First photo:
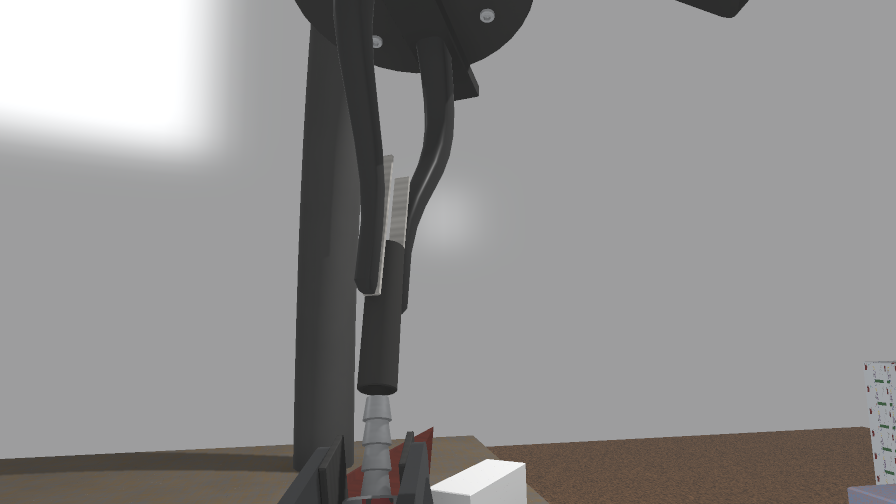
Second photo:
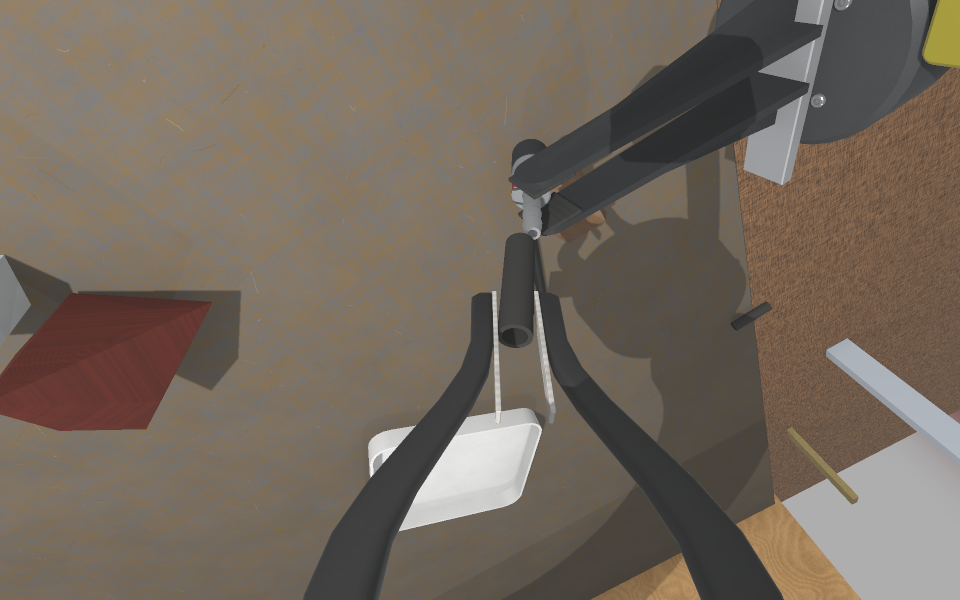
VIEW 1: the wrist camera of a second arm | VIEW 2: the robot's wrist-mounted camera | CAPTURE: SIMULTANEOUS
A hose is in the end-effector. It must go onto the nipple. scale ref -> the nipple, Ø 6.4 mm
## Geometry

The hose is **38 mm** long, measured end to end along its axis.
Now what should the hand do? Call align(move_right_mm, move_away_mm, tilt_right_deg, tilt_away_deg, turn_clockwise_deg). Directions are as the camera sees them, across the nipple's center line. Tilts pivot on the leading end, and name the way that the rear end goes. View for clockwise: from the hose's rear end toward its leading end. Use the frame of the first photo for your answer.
align(0.2, -4.2, -3, -1, 0)
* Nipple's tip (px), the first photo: (377, 398)
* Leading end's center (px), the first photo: (377, 390)
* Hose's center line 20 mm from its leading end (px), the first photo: (382, 310)
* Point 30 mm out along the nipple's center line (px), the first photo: (379, 276)
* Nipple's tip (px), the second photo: (532, 233)
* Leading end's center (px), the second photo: (520, 244)
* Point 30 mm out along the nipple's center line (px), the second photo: (534, 305)
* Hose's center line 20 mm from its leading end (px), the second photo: (517, 288)
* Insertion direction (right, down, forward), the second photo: [0.06, -0.74, 0.67]
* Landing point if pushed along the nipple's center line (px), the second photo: (520, 238)
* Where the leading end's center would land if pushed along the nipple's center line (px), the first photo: (376, 402)
